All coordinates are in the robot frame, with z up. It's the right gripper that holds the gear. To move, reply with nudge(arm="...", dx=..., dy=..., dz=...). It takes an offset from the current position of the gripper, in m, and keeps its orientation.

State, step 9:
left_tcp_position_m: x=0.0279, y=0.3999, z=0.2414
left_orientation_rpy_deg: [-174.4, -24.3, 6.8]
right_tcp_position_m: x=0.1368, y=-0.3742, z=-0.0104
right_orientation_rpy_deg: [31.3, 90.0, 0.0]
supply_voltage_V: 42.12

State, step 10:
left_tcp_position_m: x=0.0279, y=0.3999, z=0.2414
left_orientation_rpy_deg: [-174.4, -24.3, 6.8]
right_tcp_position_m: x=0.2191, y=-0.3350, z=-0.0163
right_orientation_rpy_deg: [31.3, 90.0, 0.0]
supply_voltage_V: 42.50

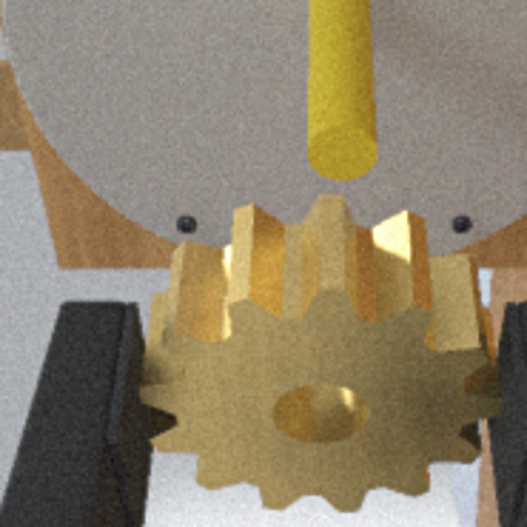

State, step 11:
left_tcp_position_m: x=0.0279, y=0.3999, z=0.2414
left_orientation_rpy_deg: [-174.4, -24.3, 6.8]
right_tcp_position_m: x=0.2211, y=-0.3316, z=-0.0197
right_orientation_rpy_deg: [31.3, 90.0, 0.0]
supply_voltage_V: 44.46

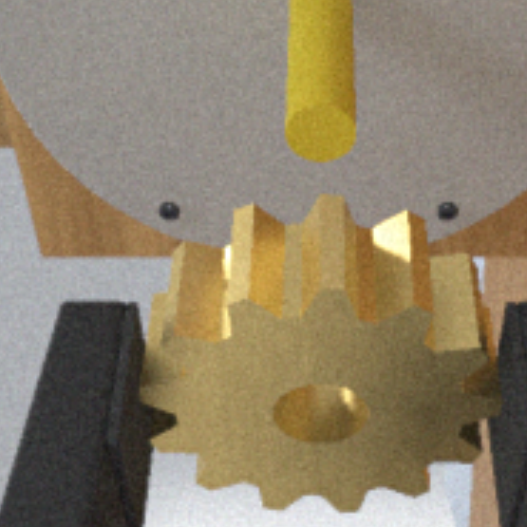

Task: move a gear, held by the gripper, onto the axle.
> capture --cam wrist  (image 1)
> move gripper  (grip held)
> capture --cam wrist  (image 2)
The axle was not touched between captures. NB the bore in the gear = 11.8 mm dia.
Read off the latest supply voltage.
44.46 V

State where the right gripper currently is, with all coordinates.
x=0.2211, y=-0.3316, z=-0.0197
